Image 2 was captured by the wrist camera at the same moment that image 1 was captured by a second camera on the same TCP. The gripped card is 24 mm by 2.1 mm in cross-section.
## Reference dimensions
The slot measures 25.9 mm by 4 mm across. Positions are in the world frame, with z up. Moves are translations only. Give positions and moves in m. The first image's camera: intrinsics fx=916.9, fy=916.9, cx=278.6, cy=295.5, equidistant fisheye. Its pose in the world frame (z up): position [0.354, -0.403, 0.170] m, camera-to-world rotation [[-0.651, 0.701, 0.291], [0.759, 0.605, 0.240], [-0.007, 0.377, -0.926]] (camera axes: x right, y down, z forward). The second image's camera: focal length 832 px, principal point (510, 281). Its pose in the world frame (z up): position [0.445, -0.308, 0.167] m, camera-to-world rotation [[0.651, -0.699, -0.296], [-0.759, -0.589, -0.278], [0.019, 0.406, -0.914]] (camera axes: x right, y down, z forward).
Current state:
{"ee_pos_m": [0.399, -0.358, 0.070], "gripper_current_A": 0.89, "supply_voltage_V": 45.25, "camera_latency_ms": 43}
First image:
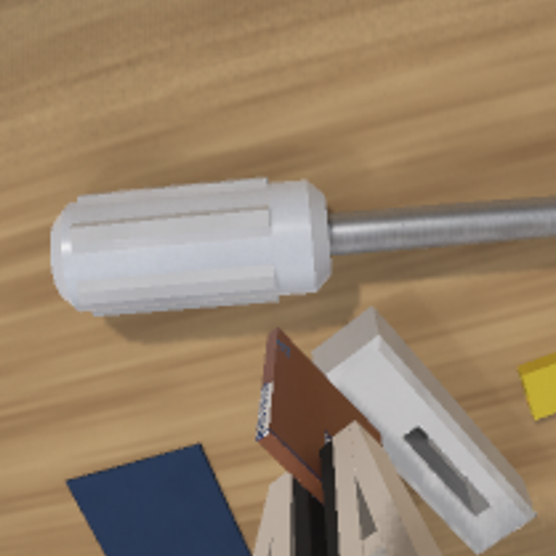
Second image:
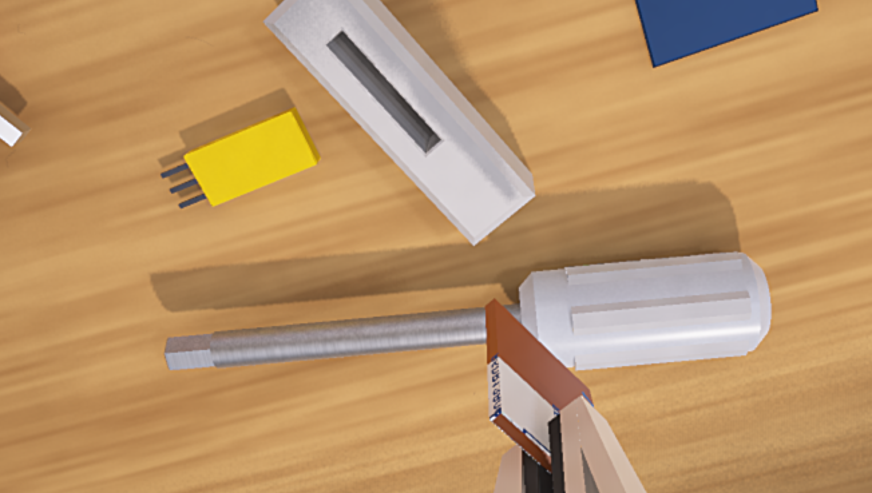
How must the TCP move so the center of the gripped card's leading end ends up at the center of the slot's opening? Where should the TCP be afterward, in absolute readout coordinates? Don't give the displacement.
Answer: [0.409, -0.314, 0.040]
